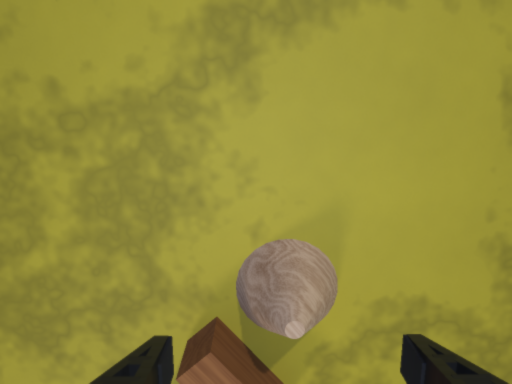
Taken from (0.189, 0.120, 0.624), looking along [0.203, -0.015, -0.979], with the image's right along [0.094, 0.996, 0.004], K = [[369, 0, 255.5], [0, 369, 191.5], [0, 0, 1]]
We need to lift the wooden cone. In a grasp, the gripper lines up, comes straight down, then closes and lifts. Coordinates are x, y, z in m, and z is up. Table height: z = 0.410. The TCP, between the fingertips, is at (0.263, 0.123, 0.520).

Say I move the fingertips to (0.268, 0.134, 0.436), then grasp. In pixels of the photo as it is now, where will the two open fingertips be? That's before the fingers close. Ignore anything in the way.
(226, 261) and (360, 260)

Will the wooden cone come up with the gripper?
No
